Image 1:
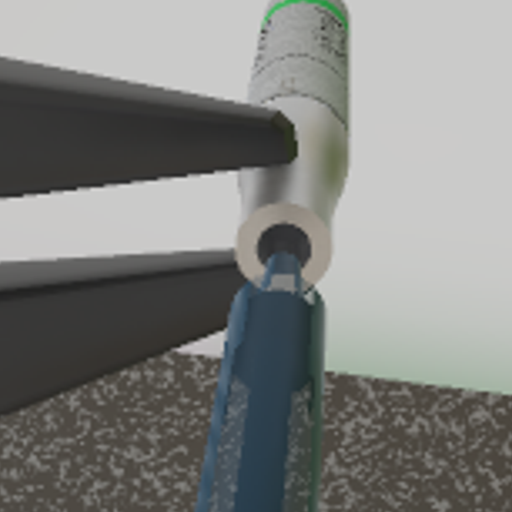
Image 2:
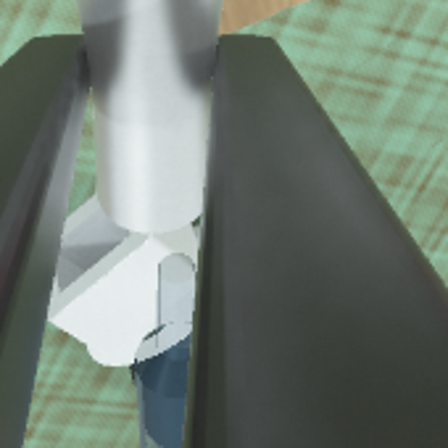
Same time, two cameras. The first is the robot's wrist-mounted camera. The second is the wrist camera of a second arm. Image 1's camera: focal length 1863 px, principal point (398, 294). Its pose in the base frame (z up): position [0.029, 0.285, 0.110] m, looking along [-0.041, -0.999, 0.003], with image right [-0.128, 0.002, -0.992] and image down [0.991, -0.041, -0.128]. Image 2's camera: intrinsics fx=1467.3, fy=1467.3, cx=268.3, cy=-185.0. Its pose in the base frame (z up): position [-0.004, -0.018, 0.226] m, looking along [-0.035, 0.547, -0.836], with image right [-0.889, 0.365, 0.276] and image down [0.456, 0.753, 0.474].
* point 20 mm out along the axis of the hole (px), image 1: (277, 315)
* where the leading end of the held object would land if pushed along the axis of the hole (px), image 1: (287, 231)
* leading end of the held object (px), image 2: (176, 268)
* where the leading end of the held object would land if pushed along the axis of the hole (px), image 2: (175, 182)

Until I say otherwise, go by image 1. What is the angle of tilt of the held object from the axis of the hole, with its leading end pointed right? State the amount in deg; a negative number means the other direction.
0
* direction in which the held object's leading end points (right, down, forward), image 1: [-0.02, -0.34, 0.94]
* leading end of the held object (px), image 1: (283, 269)

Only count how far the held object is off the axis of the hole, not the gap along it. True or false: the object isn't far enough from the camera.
True

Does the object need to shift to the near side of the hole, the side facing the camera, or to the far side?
far
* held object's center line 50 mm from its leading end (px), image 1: (261, 476)
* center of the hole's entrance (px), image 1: (283, 249)
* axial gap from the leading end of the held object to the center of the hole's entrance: 12.1 mm
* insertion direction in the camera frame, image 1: [-0.02, -0.35, 0.93]

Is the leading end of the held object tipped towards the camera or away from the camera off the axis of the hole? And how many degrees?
away, 1 deg

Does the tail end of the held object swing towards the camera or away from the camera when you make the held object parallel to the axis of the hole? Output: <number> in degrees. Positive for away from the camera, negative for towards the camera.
1
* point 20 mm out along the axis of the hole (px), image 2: (157, 325)
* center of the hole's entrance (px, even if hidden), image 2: (154, 188)
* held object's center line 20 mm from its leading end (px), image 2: (180, 392)

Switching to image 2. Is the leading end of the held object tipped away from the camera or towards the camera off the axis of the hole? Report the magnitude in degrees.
0 deg
